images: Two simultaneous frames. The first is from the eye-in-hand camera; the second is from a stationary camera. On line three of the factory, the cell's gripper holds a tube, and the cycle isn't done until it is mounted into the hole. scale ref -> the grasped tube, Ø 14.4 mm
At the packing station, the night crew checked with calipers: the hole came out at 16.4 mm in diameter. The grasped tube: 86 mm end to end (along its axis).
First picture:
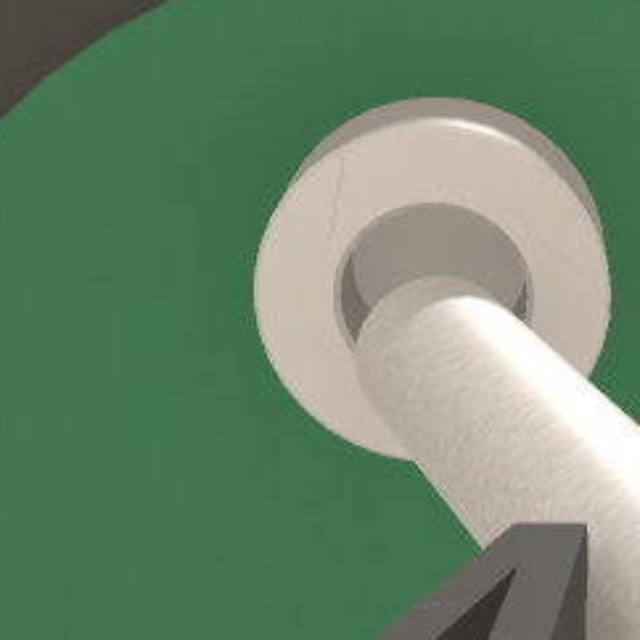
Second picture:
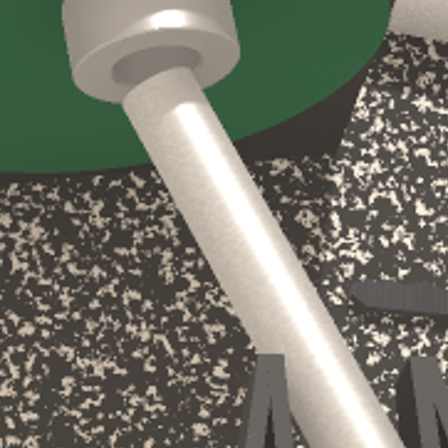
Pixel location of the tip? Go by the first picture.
(435, 354)
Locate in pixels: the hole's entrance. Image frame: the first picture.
(433, 299)
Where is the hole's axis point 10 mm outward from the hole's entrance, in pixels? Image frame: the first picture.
(428, 331)
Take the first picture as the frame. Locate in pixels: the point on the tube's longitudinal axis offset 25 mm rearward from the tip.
(522, 446)
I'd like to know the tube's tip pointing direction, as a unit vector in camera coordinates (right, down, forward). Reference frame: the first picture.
[-0.41, -0.28, 0.86]
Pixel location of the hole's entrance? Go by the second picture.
(156, 67)
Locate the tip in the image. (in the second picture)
(156, 88)
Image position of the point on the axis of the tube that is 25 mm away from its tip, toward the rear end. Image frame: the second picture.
(220, 203)
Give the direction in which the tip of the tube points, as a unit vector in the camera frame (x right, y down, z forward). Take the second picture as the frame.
[-0.39, -0.78, 0.49]
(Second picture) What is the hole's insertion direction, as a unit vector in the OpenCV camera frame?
[-0.09, -0.84, 0.54]
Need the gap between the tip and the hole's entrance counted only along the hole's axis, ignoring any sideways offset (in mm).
2.4
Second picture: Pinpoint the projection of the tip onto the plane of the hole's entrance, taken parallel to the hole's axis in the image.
(154, 77)
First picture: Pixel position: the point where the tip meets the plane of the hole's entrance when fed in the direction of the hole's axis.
(436, 346)
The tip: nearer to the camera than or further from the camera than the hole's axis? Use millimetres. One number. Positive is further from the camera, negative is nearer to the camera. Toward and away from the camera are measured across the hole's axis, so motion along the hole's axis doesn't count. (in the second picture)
4.3
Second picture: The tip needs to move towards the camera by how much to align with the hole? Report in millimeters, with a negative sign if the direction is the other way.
4.3
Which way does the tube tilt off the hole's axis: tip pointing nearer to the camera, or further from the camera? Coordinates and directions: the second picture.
Nearer
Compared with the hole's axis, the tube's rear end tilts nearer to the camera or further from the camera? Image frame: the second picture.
Further
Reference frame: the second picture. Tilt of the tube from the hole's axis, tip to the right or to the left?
Left
